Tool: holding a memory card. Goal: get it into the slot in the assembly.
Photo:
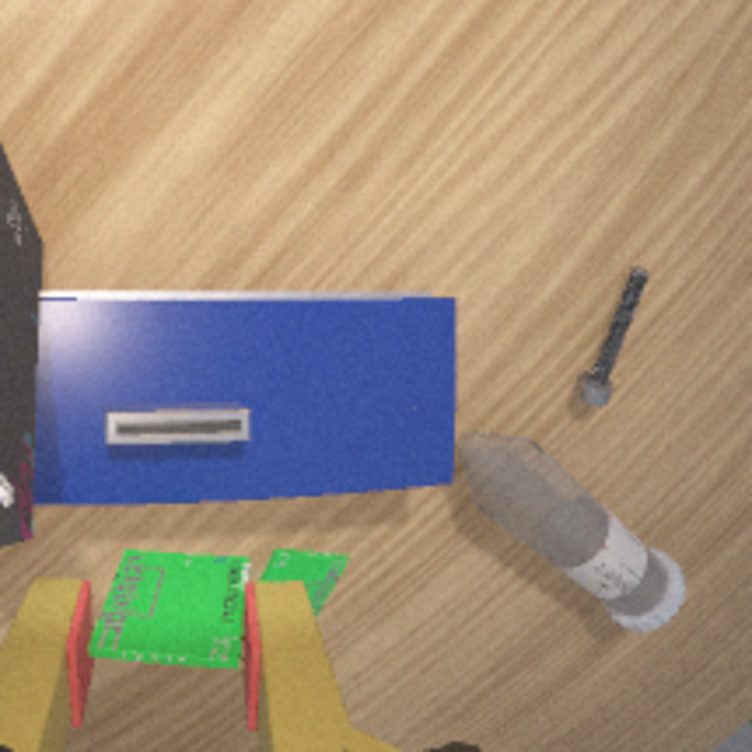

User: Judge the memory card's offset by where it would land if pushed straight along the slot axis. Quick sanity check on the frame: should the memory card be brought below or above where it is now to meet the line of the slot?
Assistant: Above
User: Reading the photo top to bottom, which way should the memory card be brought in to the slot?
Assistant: Toward the top
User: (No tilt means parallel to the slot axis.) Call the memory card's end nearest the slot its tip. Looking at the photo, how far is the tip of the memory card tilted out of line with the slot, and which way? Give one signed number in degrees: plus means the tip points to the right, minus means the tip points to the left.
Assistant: 16°
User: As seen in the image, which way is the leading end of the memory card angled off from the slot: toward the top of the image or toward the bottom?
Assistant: top
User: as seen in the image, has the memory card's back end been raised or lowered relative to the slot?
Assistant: it's been lowered.
